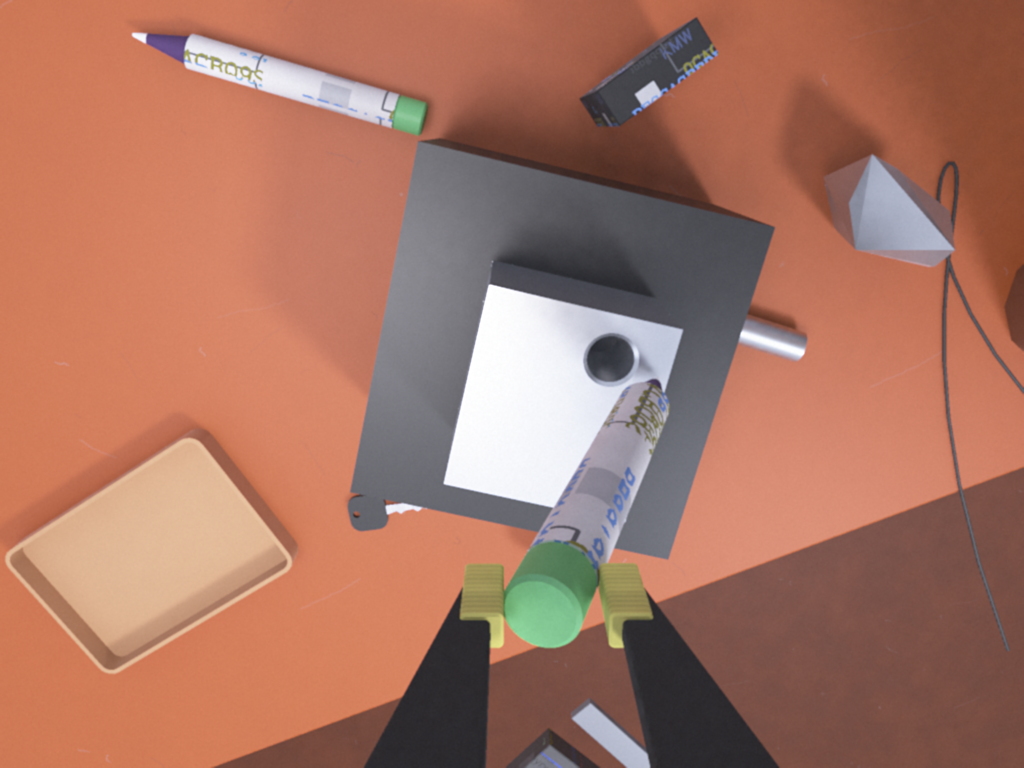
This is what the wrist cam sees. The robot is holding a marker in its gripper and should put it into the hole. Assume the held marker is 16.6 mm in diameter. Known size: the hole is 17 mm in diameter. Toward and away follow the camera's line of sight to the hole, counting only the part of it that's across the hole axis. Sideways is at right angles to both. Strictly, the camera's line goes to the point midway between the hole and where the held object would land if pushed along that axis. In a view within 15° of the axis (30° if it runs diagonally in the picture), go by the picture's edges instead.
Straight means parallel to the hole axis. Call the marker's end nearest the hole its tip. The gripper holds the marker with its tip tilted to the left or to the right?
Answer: The tip is tilted to the right.
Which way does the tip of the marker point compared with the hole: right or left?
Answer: Right
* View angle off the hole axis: 17 deg
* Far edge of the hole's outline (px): (621, 380)
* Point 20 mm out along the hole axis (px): (618, 376)
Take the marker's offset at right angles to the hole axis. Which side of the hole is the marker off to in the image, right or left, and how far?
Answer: Right, 11.4 mm
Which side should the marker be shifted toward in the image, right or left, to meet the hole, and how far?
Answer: Left, 11.4 mm
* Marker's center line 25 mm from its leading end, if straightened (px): (670, 400)
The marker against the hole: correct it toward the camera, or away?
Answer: toward the camera
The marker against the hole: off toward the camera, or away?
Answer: away
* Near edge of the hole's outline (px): (600, 339)
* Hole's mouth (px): (611, 360)
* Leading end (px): (657, 378)
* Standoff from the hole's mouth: 0.33 cm
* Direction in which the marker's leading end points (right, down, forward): [0.31, -0.32, 0.90]
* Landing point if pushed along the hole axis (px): (655, 376)
